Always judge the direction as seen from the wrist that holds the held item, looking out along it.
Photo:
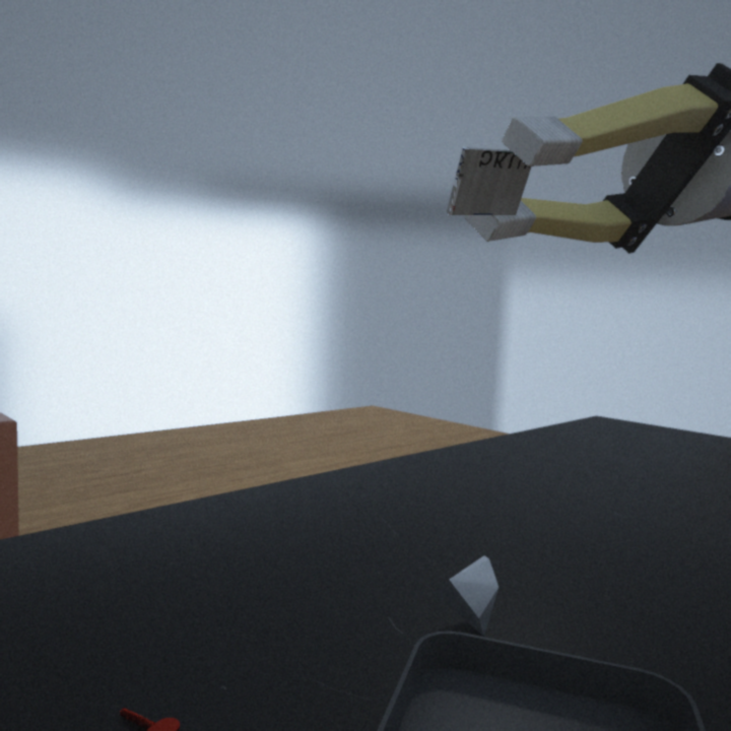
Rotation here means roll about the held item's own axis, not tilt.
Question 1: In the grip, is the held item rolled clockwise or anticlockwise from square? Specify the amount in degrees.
15° clockwise
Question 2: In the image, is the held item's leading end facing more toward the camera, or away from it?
Toward
